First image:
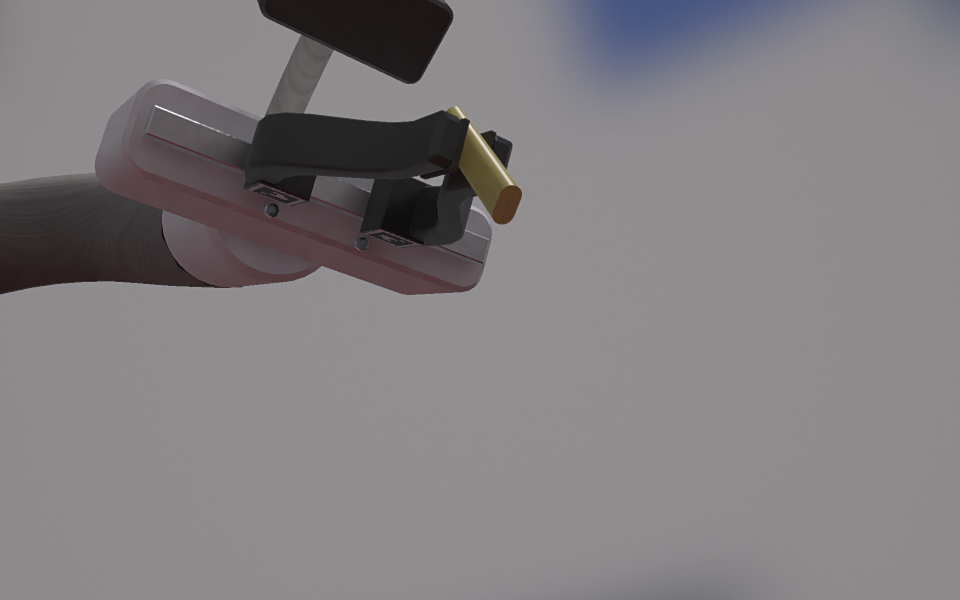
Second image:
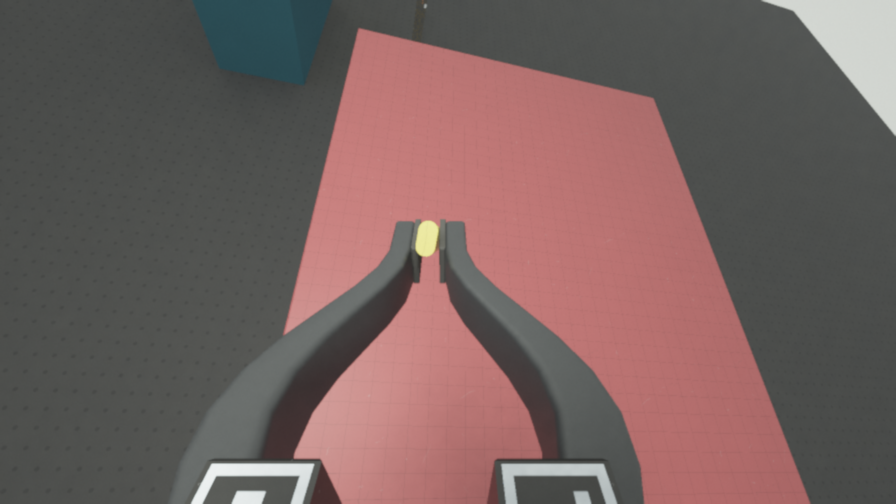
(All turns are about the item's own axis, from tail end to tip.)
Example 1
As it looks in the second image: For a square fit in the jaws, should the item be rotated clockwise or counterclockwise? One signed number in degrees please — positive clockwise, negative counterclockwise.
-10
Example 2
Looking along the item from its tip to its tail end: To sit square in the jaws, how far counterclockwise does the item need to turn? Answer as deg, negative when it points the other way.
-10
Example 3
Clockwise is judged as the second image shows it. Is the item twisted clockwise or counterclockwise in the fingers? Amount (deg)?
clockwise, 10°
